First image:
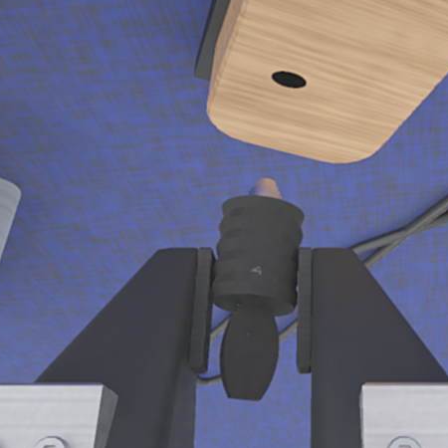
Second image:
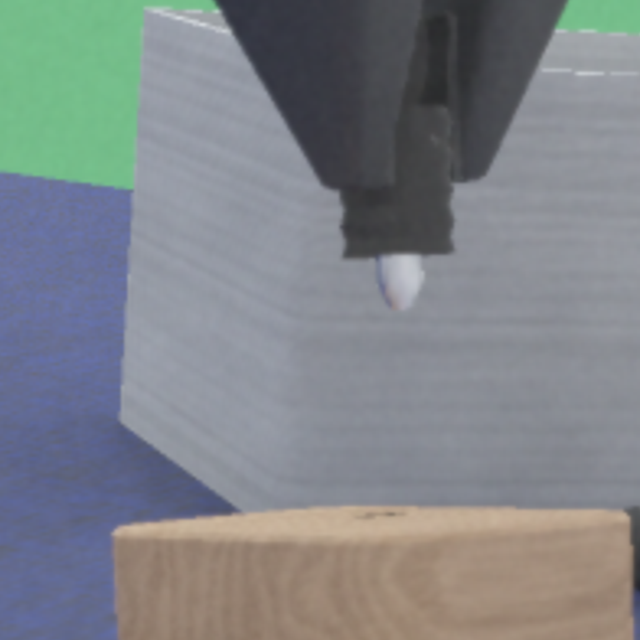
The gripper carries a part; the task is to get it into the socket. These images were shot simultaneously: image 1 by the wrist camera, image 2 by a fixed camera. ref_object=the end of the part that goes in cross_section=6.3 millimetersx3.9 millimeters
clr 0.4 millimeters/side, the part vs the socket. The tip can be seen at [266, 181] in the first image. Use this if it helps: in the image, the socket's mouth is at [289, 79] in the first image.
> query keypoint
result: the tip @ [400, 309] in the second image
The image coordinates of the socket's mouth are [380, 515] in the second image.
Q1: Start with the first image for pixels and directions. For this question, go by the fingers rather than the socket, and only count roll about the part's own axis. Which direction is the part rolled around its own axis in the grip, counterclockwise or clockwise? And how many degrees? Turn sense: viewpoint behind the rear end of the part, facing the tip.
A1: 20 degrees clockwise
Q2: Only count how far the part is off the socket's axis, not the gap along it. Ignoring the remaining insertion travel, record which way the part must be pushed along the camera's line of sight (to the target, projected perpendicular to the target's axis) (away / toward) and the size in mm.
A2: Away, 2.5 mm
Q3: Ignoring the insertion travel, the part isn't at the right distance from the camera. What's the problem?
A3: It's too close to the camera.
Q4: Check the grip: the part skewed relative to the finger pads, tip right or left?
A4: Right
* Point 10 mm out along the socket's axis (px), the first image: [285, 122]
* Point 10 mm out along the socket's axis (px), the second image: [377, 431]
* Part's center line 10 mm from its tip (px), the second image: [397, 223]
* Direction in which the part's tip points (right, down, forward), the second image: [0.05, 0.98, 0.21]
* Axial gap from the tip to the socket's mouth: 24.2 mm
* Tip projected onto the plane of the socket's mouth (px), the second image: [408, 513]
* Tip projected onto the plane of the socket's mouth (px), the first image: [277, 69]
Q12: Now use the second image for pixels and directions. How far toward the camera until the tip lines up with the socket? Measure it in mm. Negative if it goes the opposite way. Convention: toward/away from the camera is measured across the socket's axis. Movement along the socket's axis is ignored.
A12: 0.4
